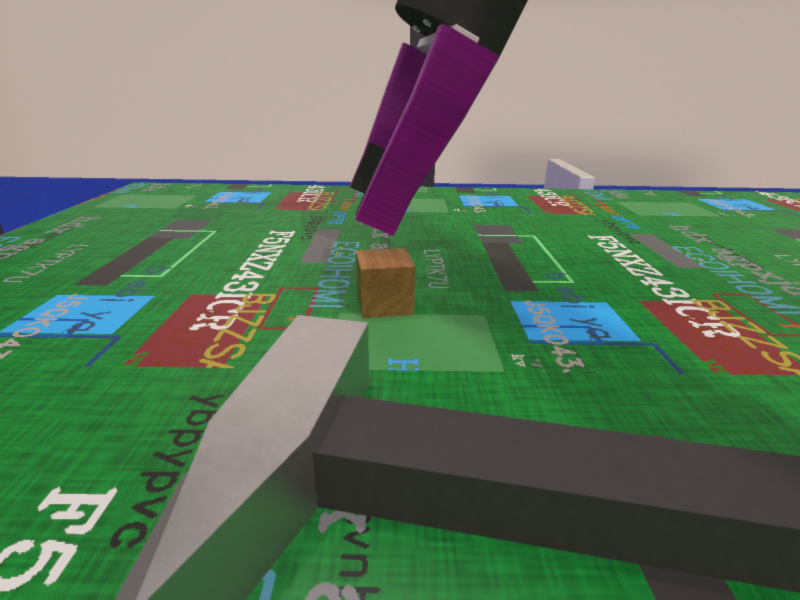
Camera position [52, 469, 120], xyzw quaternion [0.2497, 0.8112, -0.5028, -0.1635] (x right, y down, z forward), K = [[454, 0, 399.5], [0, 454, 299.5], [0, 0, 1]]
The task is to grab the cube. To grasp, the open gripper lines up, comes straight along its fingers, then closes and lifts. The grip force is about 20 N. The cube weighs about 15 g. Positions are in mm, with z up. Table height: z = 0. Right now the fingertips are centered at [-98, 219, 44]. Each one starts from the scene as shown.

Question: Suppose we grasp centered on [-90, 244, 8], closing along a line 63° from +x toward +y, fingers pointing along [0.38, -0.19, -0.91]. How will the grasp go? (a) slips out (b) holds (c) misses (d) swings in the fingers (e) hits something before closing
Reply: e

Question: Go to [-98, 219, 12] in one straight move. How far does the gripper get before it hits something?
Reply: About 10 mm

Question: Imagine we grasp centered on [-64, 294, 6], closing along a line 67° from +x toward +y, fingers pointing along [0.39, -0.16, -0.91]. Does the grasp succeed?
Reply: No

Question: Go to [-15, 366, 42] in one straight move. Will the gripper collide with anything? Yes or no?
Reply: No

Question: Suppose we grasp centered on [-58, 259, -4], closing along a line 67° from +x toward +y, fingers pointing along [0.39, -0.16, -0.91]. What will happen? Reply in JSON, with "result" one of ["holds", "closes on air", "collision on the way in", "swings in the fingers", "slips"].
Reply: {"result": "collision on the way in"}
